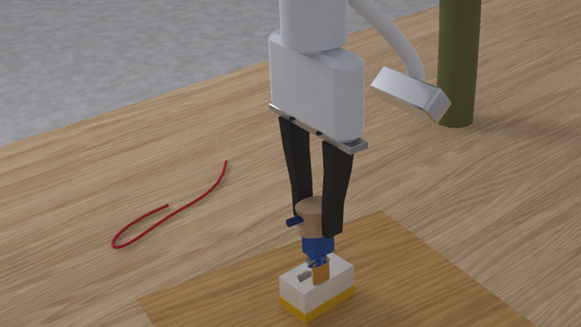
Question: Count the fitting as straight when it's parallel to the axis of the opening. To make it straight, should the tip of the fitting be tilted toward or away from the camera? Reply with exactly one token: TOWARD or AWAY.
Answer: AWAY
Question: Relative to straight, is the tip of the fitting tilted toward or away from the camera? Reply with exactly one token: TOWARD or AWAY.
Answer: TOWARD
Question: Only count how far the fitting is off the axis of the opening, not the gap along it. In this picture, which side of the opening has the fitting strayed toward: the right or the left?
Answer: It has strayed toward the right.
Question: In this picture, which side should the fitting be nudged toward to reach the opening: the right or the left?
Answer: It should be nudged toward the left.
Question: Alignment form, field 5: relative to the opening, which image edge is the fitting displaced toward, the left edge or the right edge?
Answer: Right edge
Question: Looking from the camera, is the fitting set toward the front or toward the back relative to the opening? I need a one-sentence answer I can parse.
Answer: It is set toward the front.
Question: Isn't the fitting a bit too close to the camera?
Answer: Yes
